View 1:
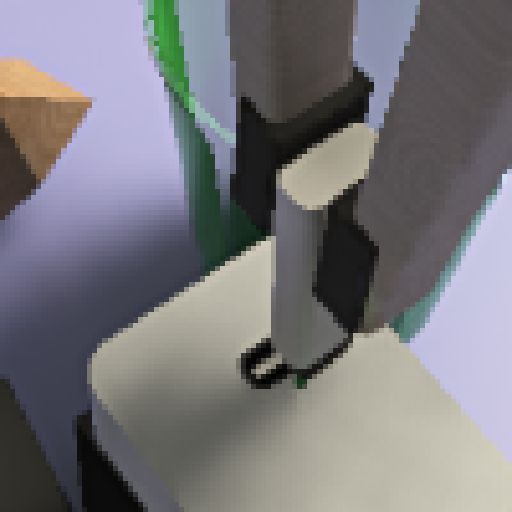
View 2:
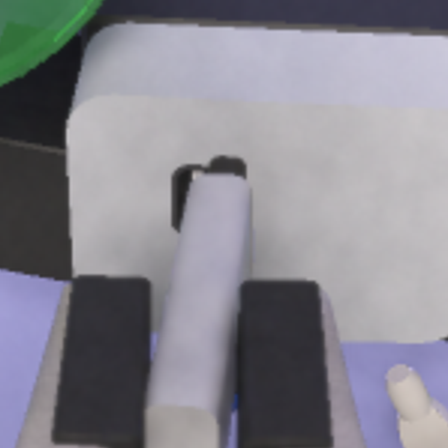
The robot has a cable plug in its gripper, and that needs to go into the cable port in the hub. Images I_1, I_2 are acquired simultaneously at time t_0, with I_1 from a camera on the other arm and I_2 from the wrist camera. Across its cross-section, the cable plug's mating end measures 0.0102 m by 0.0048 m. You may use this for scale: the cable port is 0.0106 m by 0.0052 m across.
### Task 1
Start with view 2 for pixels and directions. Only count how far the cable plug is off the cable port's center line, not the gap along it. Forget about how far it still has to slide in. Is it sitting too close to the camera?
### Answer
Yes

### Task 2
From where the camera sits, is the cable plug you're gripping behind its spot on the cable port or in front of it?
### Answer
In front

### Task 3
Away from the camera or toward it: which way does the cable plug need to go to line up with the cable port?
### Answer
away

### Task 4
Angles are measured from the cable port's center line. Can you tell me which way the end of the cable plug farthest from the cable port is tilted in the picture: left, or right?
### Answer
Left

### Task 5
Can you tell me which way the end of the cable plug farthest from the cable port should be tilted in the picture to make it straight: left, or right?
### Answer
Right

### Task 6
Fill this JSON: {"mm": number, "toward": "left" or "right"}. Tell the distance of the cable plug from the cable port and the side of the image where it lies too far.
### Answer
{"mm": 4.0, "toward": "right"}
